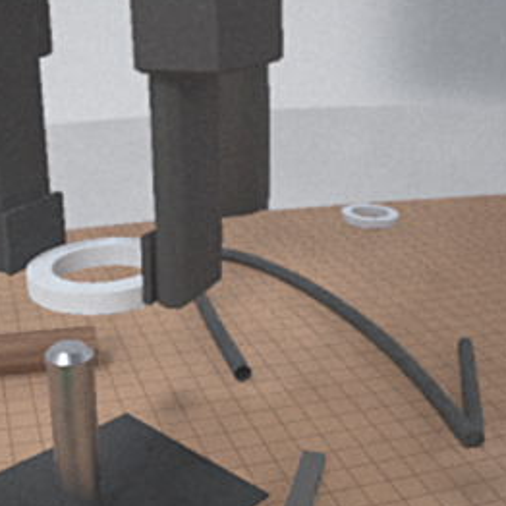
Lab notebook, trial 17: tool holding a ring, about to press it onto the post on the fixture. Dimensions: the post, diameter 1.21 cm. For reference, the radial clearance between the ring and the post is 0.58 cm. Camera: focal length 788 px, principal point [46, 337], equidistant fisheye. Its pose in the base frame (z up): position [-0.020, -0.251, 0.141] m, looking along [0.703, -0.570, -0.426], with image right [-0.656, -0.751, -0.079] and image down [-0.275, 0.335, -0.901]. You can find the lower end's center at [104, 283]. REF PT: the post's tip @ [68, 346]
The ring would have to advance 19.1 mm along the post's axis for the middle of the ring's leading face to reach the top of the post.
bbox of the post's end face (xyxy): [52, 339, 85, 353]
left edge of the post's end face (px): [52, 347]
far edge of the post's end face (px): [68, 339]
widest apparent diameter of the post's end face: 33 px
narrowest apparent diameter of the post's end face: 14 px
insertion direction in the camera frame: [0.08, 0.90, 0.43]
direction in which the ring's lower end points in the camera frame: [0.11, 0.90, 0.43]
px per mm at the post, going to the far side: 1.8
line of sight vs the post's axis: 64°
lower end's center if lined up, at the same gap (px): [63, 274]
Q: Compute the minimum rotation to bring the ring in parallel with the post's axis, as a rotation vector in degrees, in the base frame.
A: [2, -1, 0]
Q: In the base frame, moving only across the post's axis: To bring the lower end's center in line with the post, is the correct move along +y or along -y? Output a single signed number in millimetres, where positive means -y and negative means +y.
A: -1.8
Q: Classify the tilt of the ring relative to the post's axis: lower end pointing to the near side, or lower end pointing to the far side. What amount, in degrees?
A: 0°
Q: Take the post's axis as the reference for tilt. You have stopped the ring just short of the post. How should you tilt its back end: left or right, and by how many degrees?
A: Right, 2°
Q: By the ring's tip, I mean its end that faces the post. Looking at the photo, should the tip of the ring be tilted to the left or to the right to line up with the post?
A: To the left.
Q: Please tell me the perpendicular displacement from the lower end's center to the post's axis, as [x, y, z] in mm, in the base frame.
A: [12.0, 1.8, 0.0]
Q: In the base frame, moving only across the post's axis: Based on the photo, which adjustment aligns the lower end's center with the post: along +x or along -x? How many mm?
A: +x, 12.0 mm
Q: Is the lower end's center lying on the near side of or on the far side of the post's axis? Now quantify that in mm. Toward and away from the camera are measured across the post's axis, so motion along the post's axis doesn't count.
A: near side, 7.7 mm
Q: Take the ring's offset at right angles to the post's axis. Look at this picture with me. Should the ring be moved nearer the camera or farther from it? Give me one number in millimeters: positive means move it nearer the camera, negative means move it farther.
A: -7.7 mm
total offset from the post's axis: 12.2 mm
